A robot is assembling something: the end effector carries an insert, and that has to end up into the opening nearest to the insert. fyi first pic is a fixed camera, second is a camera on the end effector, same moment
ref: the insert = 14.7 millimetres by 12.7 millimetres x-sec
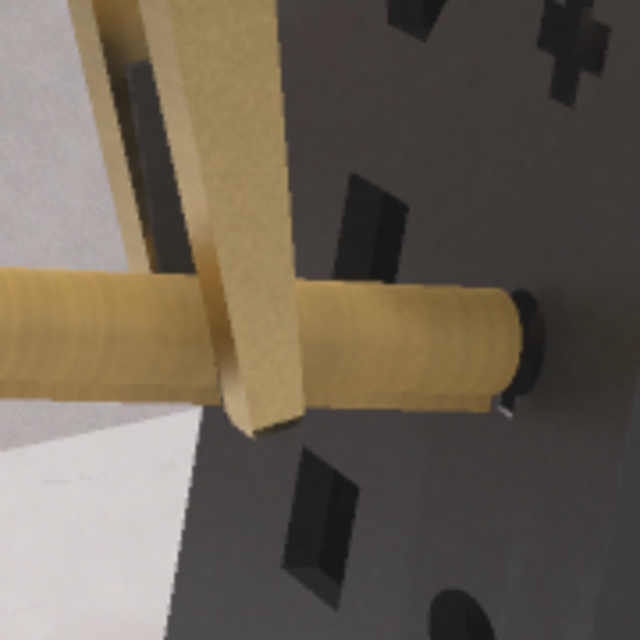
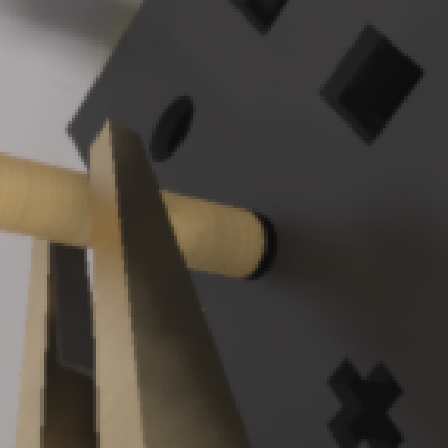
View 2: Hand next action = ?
It's lined up and straight, so slide it straight in.
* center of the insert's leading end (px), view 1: (494, 341)
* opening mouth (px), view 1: (516, 343)
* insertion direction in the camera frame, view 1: [0.84, 0.03, 0.54]
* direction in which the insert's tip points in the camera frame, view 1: [0.84, 0.02, 0.54]
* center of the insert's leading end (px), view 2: (240, 243)
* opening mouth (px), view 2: (251, 245)
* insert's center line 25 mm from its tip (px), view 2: (139, 221)
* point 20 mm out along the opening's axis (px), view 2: (173, 228)
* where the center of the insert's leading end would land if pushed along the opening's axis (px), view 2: (251, 245)
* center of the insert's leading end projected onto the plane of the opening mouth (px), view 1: (516, 342)
